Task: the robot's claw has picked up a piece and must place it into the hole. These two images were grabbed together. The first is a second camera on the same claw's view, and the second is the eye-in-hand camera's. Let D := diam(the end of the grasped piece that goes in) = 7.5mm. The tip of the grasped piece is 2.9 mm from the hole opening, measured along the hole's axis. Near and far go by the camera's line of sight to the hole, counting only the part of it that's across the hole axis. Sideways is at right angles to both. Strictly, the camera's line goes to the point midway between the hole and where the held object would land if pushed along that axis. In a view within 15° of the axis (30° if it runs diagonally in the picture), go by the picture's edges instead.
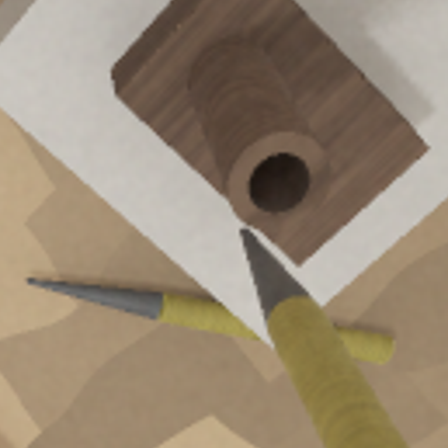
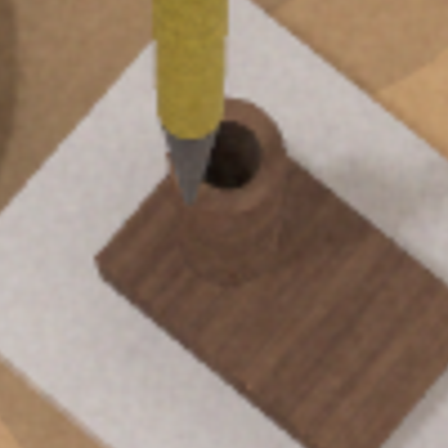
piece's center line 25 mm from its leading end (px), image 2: (189, 140)
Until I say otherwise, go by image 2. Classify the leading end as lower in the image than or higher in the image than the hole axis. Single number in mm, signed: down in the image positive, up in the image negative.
6.9
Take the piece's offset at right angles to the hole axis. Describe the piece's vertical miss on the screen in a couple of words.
Too far down
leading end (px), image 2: (189, 199)
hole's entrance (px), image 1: (279, 183)
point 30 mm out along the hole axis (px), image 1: (316, 262)
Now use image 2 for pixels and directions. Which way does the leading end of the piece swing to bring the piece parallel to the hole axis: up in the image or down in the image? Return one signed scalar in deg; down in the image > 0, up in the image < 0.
-3.9
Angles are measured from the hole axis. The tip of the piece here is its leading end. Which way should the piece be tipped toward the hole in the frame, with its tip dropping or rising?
rising
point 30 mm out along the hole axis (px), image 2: (224, 93)
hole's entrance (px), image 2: (226, 155)
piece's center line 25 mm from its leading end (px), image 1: (277, 290)
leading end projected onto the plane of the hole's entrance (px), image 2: (190, 204)
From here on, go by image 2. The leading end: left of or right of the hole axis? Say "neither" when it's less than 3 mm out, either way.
left
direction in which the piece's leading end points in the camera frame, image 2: [-0.02, 0.21, 0.98]
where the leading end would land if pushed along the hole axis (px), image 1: (241, 224)
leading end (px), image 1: (244, 231)
